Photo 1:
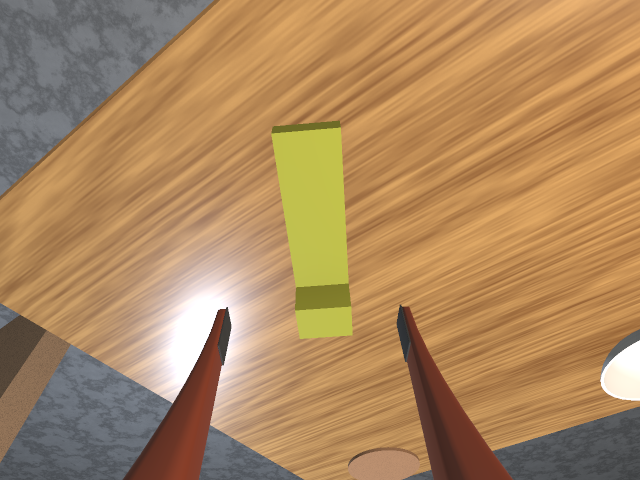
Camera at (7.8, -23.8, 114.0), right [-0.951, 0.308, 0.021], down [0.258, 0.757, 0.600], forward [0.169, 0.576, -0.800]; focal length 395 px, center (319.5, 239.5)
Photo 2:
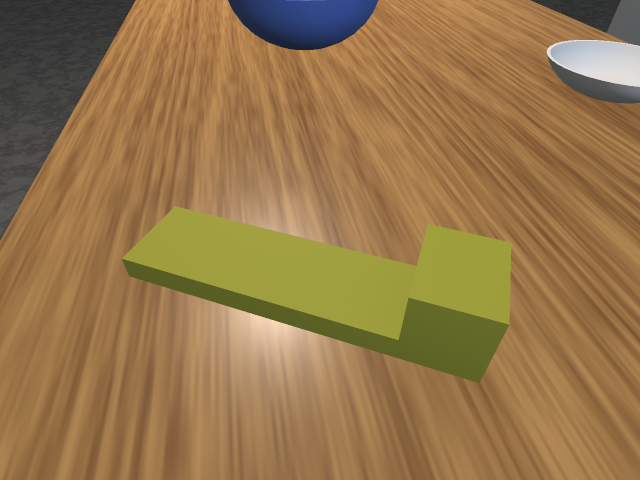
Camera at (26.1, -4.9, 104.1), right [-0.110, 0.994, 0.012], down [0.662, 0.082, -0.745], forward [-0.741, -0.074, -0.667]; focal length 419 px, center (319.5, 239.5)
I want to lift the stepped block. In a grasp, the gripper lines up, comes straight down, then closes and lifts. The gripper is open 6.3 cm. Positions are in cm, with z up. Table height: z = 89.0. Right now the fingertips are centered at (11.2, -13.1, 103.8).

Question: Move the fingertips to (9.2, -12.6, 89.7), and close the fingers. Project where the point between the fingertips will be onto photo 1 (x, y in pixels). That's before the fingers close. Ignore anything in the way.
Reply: (343, 152)

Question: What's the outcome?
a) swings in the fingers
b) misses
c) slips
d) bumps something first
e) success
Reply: d
